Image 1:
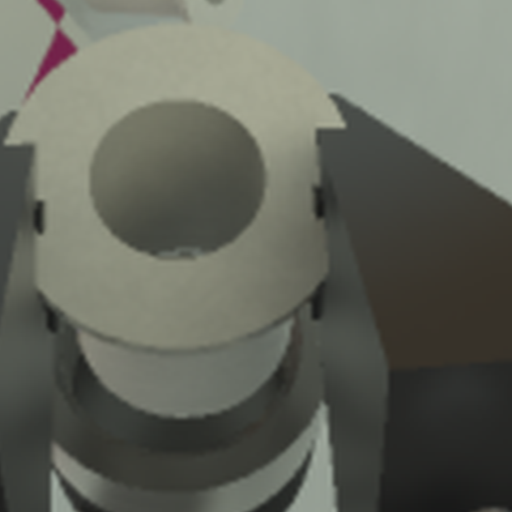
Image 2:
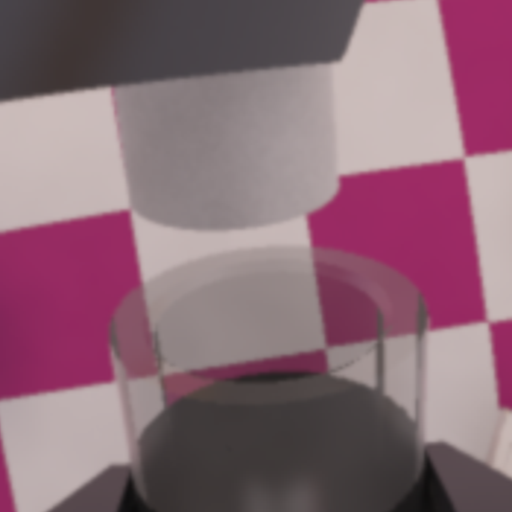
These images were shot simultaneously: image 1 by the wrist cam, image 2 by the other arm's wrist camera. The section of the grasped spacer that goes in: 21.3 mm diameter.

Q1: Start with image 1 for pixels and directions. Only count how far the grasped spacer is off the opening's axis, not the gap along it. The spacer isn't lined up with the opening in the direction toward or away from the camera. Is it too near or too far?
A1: Too near
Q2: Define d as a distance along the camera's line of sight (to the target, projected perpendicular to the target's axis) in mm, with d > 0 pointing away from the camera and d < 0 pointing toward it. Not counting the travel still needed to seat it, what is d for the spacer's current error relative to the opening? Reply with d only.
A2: -3.4
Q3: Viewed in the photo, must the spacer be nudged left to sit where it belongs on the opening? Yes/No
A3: Yes
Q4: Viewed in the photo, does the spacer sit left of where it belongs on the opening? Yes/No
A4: No
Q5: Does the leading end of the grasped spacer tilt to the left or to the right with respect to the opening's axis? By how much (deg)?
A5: 0 degrees
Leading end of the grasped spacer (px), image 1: (184, 314)
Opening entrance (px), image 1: (175, 337)
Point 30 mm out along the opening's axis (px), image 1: (167, 229)
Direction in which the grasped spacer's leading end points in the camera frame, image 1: [0.05, 0.56, 0.83]
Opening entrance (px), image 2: (267, 314)
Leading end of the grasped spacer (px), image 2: (233, 187)
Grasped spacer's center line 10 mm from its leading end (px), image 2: (224, 94)
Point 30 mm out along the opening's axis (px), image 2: (246, 50)
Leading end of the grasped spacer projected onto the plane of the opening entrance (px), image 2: (245, 327)
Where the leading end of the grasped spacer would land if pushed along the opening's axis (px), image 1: (186, 366)
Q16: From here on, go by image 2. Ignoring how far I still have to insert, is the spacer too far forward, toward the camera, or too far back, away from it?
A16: It's too far forward.
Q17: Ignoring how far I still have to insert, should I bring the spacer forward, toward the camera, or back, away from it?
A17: I should bring it back.
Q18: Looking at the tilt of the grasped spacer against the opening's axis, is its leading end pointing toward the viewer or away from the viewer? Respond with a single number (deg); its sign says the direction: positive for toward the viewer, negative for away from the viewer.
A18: 0
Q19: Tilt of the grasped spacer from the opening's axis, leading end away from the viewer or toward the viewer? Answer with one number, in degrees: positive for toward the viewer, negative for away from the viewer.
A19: 0
